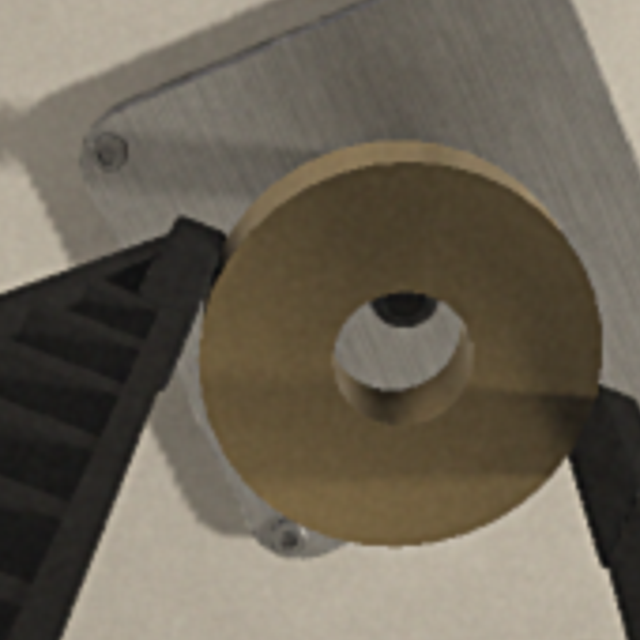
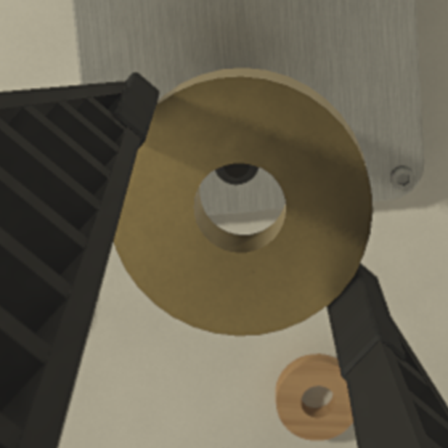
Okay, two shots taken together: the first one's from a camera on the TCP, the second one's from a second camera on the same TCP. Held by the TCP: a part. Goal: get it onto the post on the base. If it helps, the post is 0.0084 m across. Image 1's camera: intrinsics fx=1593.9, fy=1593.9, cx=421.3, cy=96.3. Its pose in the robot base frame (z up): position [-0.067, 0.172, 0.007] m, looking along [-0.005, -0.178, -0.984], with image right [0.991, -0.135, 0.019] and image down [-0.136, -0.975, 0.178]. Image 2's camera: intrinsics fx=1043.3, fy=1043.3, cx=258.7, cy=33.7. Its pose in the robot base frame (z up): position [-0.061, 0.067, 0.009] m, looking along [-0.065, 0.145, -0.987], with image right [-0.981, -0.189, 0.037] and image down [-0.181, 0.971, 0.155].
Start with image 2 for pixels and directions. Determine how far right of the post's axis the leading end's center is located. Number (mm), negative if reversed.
0.8
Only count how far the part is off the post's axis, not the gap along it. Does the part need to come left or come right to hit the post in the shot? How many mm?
Left, 0.8 mm
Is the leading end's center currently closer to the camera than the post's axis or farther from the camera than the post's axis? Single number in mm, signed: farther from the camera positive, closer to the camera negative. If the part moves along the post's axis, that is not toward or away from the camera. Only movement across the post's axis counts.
1.1
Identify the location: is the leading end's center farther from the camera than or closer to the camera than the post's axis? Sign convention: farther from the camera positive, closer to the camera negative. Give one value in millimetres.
1.1
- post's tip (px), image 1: (404, 298)
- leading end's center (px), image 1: (394, 326)
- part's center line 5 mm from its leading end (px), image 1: (399, 343)
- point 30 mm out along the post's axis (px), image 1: (407, 392)
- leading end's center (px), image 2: (243, 192)
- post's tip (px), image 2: (236, 165)
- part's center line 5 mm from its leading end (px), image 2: (241, 200)
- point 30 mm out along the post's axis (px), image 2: (239, 221)
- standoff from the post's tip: 12.2 mm
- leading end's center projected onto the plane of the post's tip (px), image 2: (241, 171)
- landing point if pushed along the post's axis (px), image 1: (394, 293)
